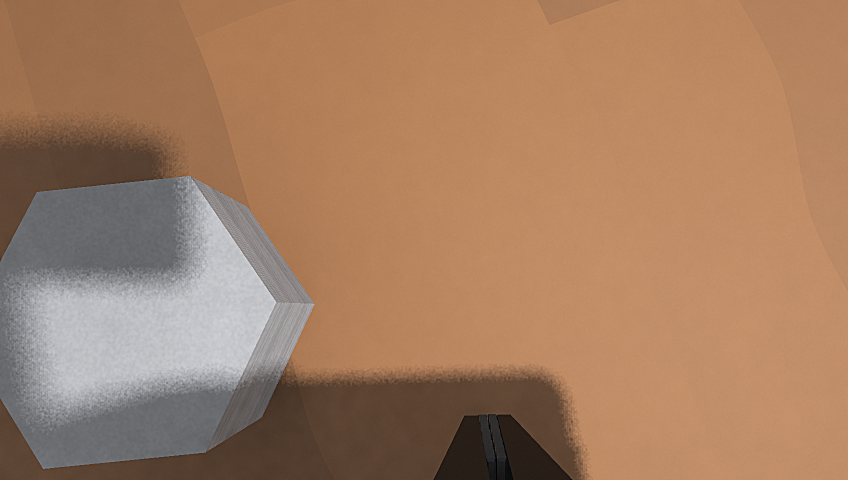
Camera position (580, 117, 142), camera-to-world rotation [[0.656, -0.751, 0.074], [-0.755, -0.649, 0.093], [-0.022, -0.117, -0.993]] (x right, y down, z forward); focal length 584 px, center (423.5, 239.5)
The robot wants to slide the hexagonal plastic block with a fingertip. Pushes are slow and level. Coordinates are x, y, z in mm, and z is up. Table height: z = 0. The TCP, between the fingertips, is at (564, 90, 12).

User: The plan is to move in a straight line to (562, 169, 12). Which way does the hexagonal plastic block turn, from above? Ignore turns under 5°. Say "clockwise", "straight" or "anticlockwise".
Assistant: anticlockwise
